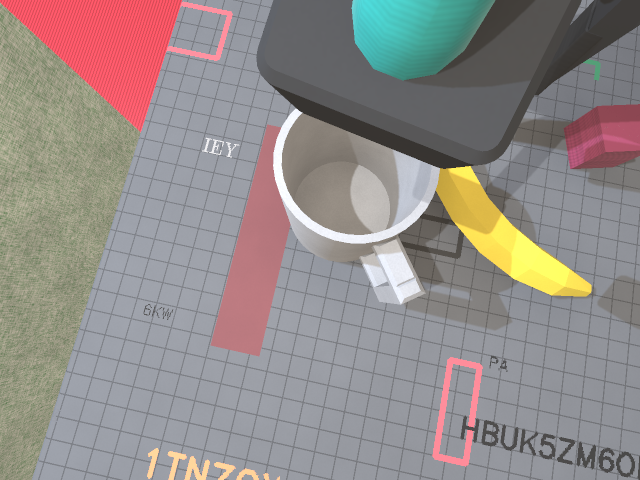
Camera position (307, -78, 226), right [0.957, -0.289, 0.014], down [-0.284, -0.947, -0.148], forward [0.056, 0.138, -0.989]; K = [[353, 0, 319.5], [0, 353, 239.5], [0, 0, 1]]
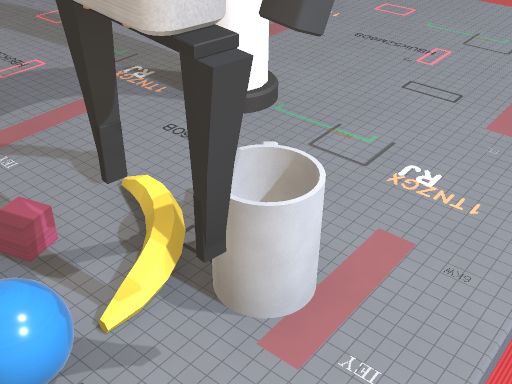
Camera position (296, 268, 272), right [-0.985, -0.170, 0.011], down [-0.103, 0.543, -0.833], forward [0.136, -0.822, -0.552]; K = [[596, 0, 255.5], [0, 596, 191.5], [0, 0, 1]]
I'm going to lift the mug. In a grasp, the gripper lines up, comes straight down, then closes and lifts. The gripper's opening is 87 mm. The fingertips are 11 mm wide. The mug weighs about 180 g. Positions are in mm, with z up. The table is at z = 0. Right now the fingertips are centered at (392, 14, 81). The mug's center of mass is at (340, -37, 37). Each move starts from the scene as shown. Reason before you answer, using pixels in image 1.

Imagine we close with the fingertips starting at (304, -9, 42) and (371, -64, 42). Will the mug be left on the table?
Open fingertips: (272, 171) and (424, 231)
Their height above the table: 42 mm
Way in: clear.
The fingers overlap it by 43 mm from their tips.
Width at the pads: 68 mm
Once gripped, the pads press on it head-on.
Weight: about 180 g
Center of mass: (351, 203), 3 mm horizontally from the middle of where it's gripped
The pads can hold that.
Answer: No.

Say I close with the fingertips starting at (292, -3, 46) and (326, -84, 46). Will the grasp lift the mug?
Open fingertips: (247, 165) and (354, 293)
Their height above the table: 46 mm
Way in: clear.
The fingers overlap it by 39 mm from their tips.
They only catch its edge, so the first finger pushes it aside.
Answer: No

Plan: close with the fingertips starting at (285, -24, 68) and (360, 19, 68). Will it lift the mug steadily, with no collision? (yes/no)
Open fingertips: (235, 193) and (362, 68)
Their height above the table: 68 mm
Way in: clear.
The fingers overlap it by 17 mm from their tips.
They meet a corner or a slope.
That's too steep for friction to hold.
Answer: no

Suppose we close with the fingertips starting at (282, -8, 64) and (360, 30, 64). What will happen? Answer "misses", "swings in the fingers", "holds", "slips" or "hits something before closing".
Open fingertips: (222, 166) and (354, 54)
Their height above the table: 64 mm
Way in: clear.
Between the pads: nothing. They close 5 mm to the side of it.
Answer: misses

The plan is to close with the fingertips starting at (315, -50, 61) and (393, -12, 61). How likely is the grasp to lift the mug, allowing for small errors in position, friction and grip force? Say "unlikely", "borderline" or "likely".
Open fingertips: (314, 230) and (443, 114)
Their height above the table: 61 mm
Way in: a finger hits the mug at (307, 227).
Answer: unlikely
